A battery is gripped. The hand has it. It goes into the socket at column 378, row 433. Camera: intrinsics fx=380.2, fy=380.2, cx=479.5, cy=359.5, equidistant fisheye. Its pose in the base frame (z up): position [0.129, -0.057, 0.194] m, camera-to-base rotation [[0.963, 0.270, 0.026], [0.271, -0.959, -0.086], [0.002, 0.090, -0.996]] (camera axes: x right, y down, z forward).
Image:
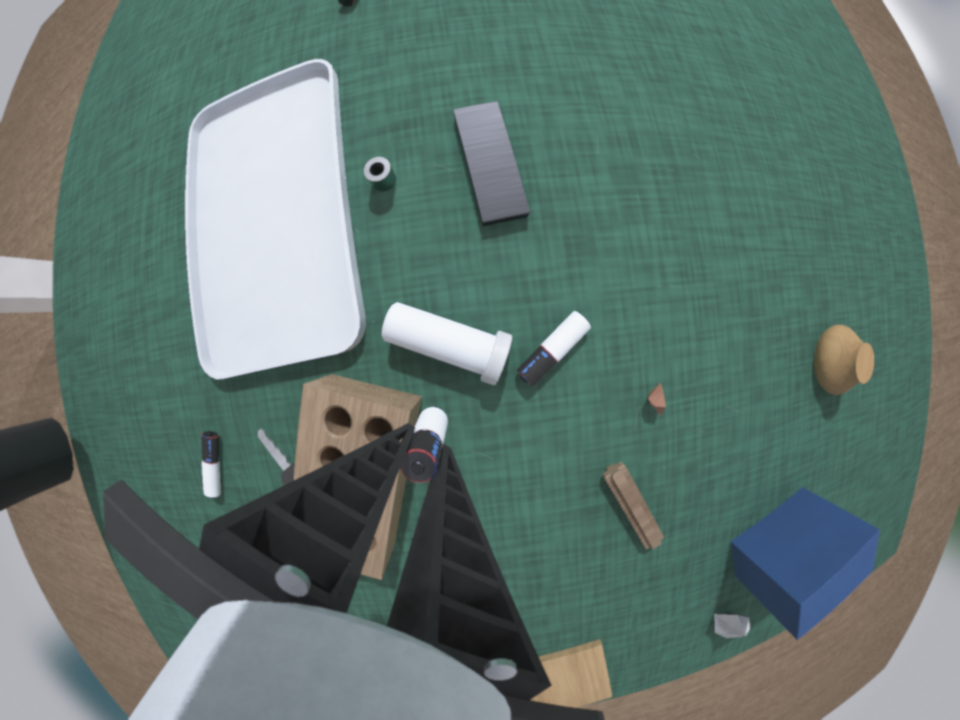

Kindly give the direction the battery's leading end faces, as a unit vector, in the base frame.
[-0.03, 0.10, -0.99]

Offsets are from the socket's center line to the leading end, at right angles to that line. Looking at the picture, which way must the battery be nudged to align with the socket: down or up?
Down

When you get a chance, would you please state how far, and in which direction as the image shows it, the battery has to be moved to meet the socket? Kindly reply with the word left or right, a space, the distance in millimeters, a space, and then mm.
left 30.3 mm

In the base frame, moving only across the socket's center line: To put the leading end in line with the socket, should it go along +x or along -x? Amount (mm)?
-x, 26.8 mm

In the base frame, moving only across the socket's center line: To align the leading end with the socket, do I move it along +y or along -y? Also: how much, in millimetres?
-y, 16.4 mm

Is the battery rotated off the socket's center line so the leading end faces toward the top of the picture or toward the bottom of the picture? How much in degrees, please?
up, 6.1°

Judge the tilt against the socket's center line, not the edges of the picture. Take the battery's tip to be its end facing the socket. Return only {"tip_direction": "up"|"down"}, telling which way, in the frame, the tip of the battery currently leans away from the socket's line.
{"tip_direction": "up"}
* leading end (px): (433, 420)
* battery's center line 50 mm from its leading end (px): (418, 466)
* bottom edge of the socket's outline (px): (378, 447)
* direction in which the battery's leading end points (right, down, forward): [0.00, -0.19, 0.98]
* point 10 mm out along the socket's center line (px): (373, 438)
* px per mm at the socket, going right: 1.8
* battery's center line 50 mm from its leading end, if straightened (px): (417, 453)
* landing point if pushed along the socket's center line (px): (434, 418)
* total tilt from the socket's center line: 6.1°
